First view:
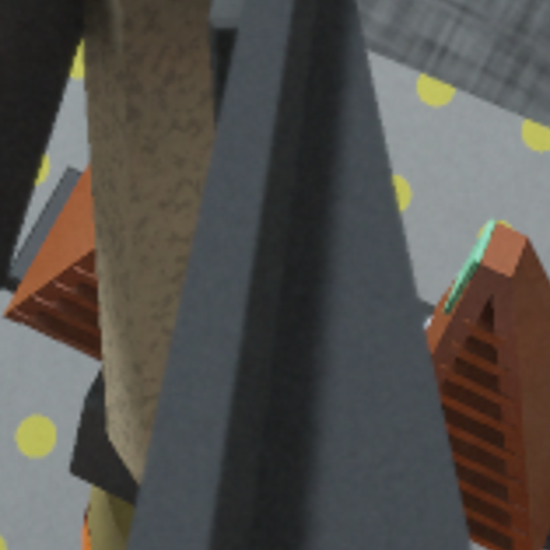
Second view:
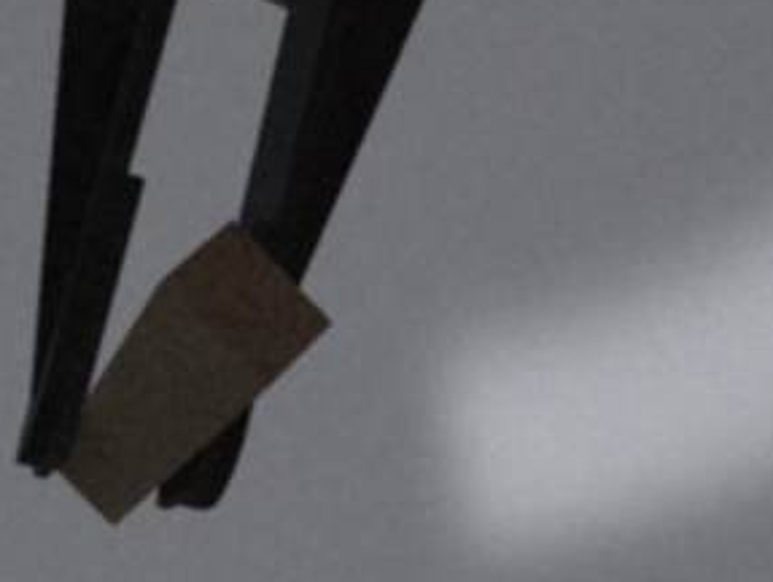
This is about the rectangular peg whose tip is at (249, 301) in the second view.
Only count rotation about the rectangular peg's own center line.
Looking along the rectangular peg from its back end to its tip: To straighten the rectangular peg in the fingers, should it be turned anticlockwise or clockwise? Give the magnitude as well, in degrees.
31° clockwise
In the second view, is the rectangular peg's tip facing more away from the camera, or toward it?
Toward
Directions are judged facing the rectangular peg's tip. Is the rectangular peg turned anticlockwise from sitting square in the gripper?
No
